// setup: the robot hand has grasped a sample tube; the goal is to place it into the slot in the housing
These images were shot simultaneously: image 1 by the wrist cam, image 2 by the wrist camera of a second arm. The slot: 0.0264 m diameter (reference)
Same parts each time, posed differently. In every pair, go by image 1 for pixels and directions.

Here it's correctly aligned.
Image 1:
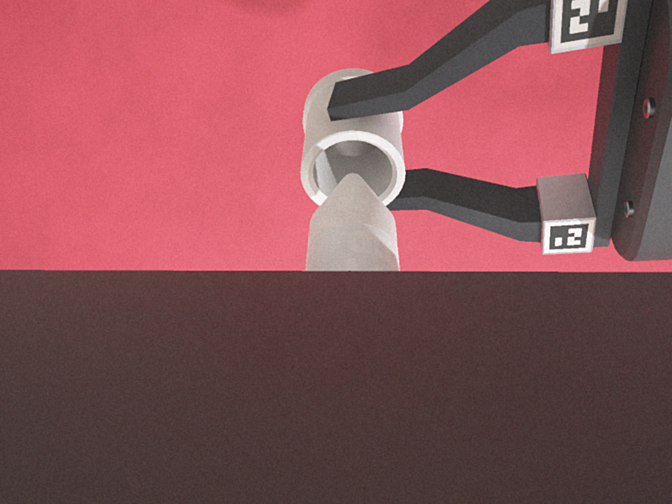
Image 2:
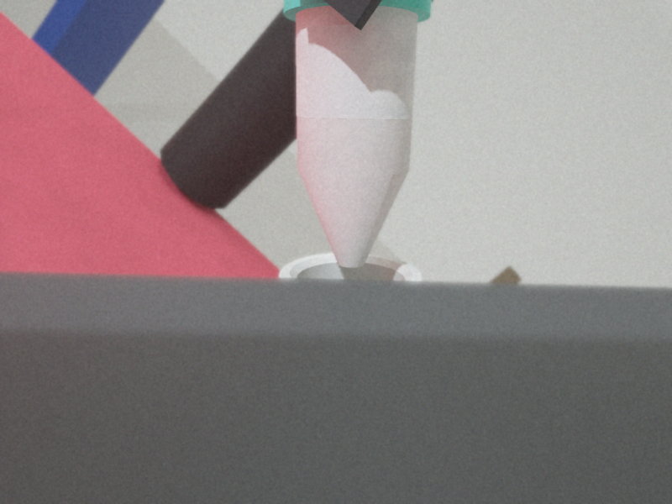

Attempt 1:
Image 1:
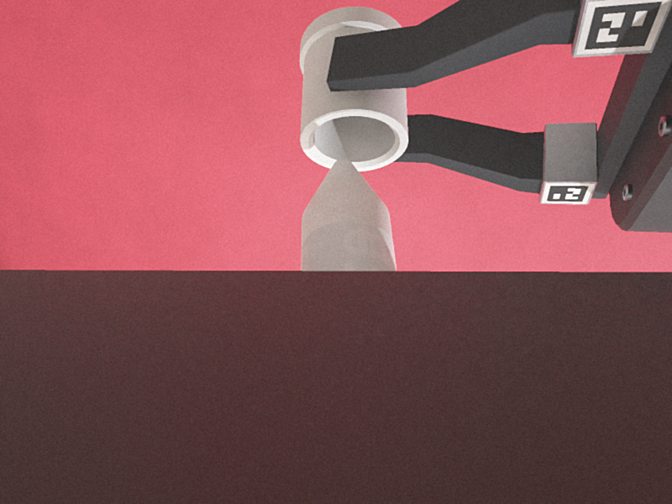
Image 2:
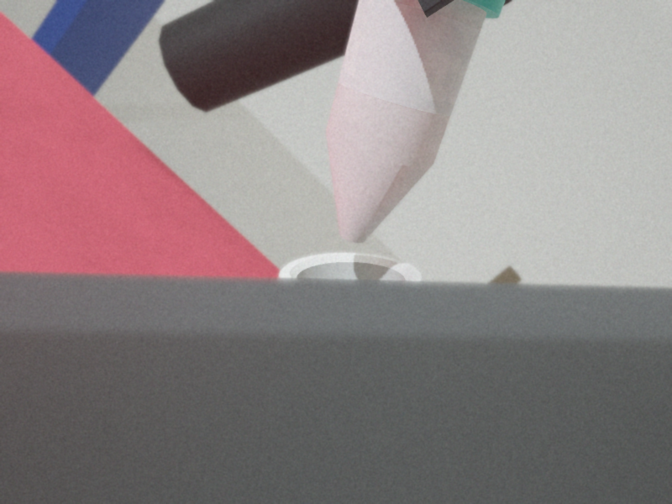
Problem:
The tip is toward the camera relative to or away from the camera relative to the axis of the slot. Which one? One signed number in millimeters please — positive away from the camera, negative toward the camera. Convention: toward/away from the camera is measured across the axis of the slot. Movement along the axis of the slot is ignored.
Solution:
0.7

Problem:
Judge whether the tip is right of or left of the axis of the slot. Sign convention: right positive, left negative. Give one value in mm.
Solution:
-3.5

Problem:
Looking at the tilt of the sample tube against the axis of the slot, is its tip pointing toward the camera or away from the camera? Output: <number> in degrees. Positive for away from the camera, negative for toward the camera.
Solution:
16

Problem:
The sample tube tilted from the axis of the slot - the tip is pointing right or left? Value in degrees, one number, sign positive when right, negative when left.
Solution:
-3

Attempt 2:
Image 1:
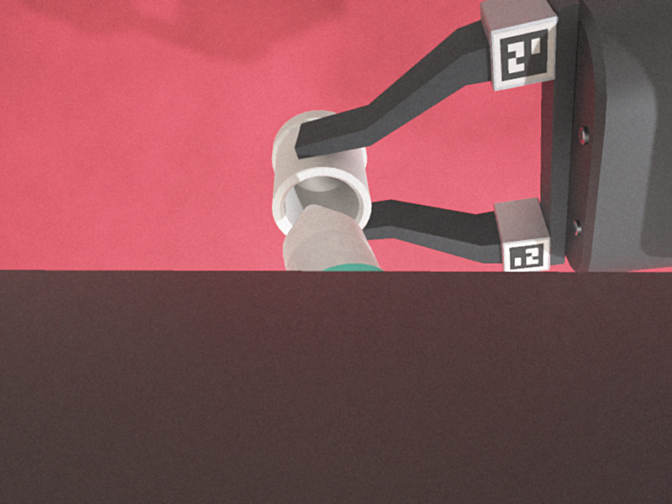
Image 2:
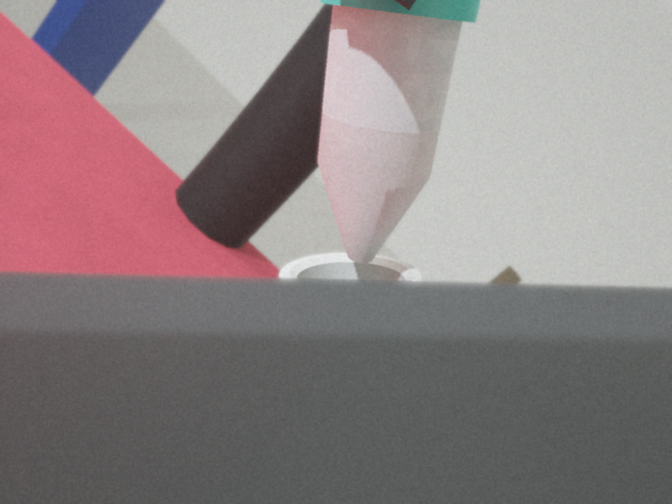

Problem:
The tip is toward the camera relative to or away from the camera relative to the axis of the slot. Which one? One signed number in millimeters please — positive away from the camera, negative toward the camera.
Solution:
-1.4

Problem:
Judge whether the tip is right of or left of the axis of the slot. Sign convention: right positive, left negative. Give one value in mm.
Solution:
-3.2

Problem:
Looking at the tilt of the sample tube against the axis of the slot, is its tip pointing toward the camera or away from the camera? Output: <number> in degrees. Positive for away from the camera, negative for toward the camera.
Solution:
9

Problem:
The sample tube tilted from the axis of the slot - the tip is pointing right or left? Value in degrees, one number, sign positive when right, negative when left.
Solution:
-8

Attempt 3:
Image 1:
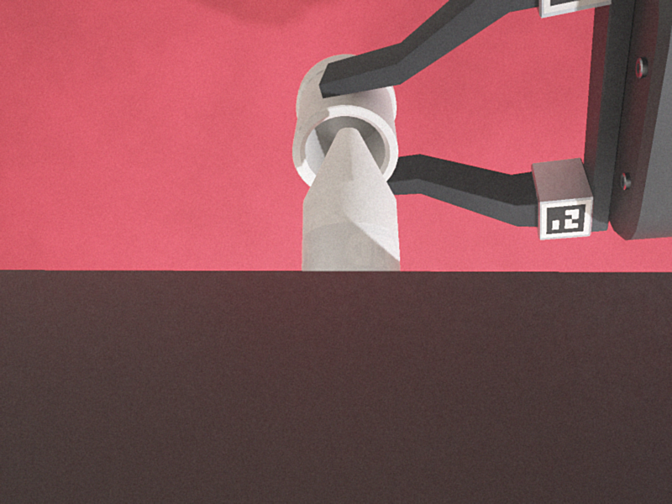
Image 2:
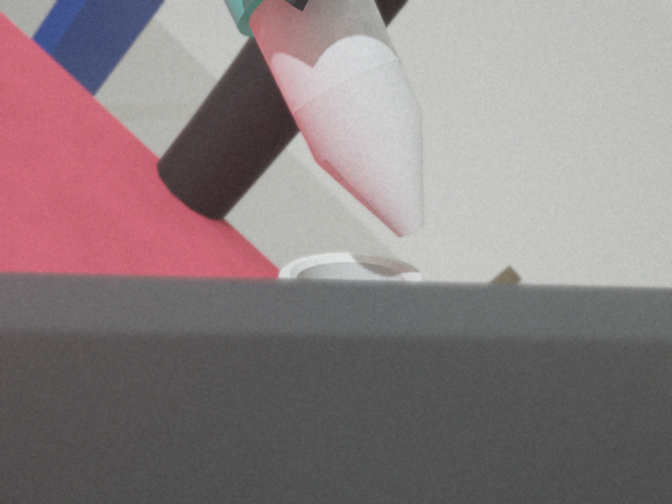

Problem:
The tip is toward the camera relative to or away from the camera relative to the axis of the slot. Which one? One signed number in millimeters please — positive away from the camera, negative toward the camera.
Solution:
-14.0

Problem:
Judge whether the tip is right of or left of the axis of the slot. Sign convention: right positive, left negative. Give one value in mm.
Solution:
0.9

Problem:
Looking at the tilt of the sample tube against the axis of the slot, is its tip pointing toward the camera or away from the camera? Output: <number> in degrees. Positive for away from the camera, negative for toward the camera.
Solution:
-27

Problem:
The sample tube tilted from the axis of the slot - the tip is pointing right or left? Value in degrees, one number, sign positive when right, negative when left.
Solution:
-2

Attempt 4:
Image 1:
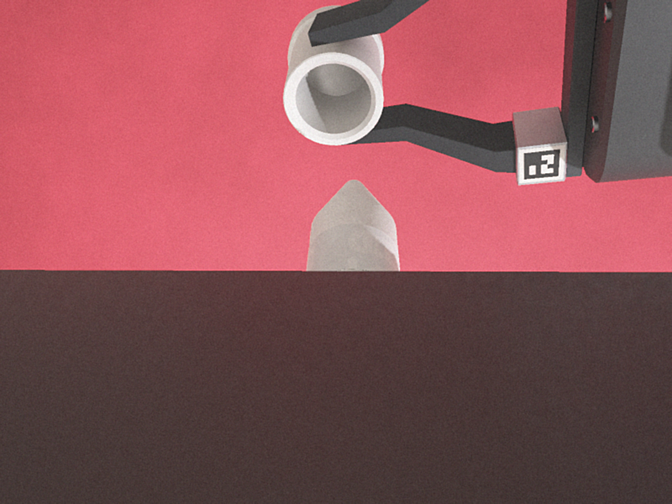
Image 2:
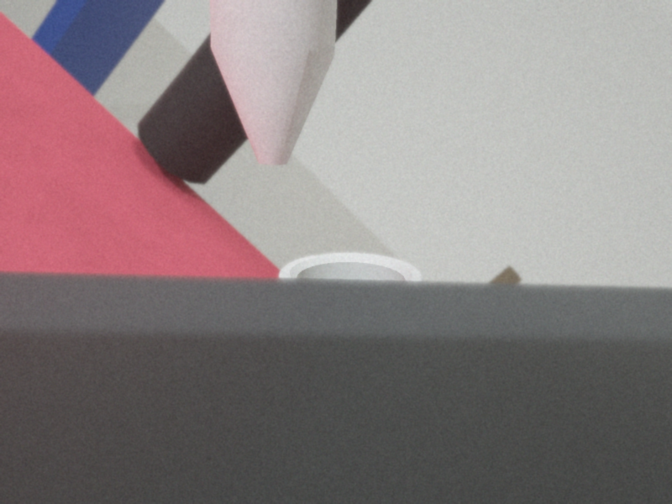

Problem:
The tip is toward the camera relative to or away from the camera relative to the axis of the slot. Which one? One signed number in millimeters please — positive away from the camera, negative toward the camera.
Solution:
16.3

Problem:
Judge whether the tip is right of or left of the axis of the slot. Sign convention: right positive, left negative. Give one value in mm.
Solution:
7.9

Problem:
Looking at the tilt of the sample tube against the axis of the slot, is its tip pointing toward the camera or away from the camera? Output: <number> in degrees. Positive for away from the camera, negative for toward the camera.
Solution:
2

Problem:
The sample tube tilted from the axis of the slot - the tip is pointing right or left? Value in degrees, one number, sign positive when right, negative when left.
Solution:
0

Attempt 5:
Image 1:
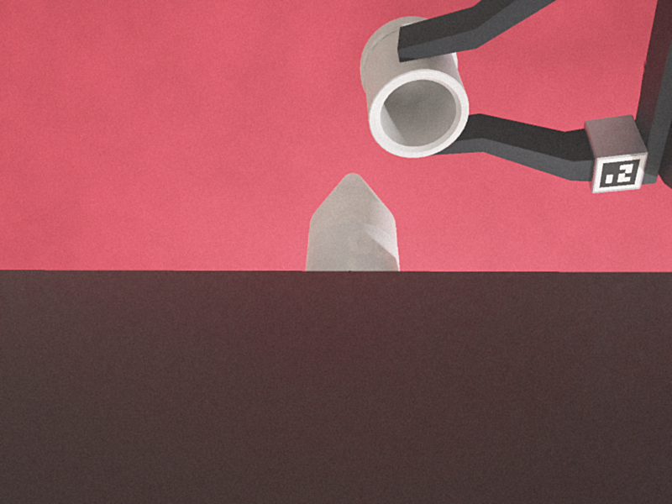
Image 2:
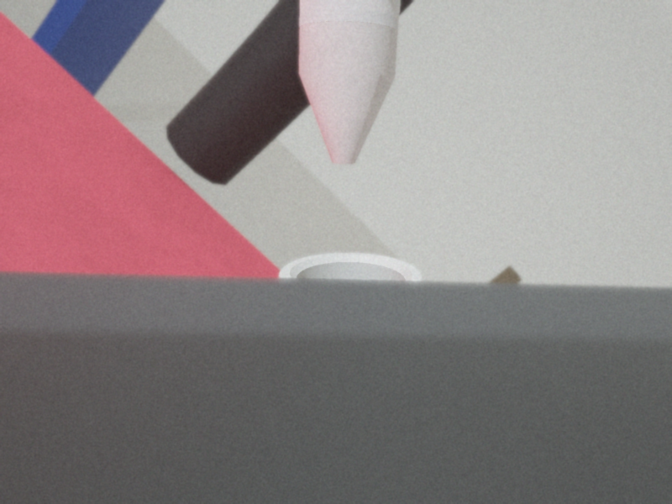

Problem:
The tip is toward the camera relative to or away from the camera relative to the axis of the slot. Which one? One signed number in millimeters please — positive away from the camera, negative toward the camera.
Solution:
4.9

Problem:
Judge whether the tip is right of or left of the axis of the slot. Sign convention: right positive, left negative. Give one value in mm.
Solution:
-24.4

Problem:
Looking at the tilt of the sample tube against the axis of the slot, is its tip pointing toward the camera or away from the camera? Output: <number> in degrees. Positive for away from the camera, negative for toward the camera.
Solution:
1

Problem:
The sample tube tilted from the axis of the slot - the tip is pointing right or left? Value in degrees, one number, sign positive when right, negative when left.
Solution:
1
